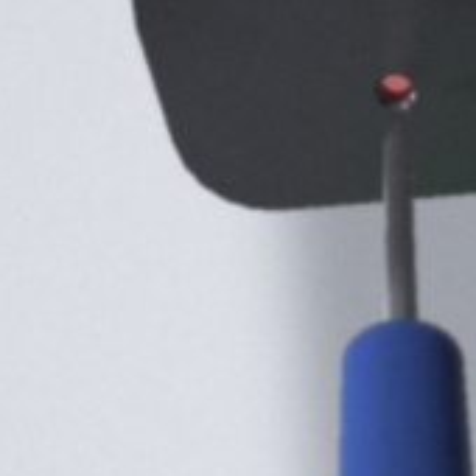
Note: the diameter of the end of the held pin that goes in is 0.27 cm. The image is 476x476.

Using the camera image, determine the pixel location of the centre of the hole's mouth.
(395, 92)
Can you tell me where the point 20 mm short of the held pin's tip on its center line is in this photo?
(400, 247)
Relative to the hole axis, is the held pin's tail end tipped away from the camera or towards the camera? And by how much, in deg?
0°
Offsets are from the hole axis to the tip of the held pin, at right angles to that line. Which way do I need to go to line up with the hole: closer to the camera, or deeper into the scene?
Closer to the camera.
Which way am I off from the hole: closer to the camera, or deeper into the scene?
Deeper into the scene.
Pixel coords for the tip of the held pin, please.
(396, 125)
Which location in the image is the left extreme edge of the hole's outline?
(379, 90)
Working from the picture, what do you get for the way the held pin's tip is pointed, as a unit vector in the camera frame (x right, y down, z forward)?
[-0.06, -0.70, 0.71]
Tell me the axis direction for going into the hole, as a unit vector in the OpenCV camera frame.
[0.00, -0.69, 0.72]
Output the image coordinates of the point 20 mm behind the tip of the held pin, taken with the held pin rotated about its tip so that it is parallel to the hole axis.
(384, 245)
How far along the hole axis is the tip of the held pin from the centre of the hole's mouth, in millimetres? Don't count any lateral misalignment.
3.8 mm
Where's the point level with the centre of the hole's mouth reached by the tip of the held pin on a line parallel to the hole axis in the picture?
(398, 105)
